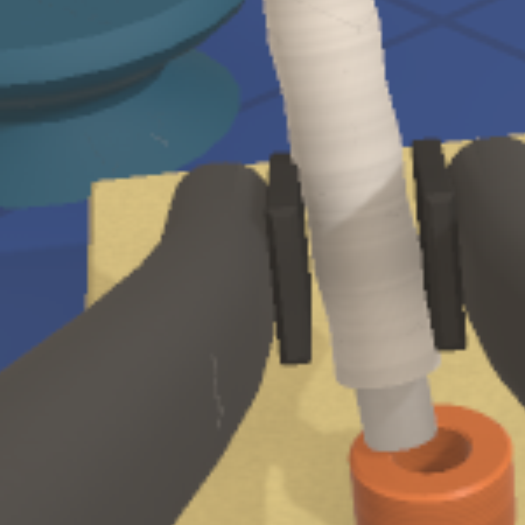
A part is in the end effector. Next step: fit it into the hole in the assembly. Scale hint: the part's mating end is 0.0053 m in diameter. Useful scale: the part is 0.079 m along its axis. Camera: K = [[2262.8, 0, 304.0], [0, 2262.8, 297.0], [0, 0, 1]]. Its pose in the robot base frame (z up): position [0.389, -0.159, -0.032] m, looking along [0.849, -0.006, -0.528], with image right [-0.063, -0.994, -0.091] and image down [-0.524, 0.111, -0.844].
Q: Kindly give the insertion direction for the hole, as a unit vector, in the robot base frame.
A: [0.00, 0.00, -1.00]
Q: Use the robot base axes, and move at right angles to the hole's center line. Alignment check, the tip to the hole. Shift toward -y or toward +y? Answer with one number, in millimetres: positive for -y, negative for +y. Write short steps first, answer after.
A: Move to the right ≈ 2.0 mm, along [-0.06, -1.00, 0.00]
Move further from the camera ≈ -0.4 mm, along [1.00, -0.06, 0.00]
y: 2.0 × -1.0 + -0.4 × -0.06 = -2.0 mm
Answer: 2.0
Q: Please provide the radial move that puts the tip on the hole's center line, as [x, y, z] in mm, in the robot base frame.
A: [-0.5, -2.0, 0.0]
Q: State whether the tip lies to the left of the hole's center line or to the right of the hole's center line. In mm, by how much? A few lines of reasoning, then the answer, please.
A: Tip at (401, 437), hole at (430, 447)
Gap along the axis ≈ 0.8 mm
Pushed straight in, it lands at (402, 446)
Its miss has a component of 27.7 px to the left
Scale that way ≈ 13.89 px/mm
Offset = 27.7 / 13.89 = 2.0 mm
Answer: left, 2.0 mm
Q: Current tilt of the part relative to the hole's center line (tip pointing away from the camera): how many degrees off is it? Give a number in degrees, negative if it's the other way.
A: -15
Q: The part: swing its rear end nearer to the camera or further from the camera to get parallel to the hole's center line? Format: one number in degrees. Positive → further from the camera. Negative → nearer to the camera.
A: -15
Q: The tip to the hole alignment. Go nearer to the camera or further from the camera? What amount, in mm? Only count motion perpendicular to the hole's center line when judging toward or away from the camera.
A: nearer, 0.4 mm
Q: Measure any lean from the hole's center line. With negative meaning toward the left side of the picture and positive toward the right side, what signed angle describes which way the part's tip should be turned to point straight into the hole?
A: -6°
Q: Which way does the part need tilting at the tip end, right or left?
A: Left
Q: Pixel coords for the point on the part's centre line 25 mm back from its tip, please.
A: (337, 102)
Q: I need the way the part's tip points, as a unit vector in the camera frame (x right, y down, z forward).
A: [0.19, 0.94, 0.28]
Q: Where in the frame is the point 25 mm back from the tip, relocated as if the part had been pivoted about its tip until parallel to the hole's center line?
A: (375, 131)
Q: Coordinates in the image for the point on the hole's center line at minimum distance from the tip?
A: (429, 438)
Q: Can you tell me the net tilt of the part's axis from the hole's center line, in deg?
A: 16°
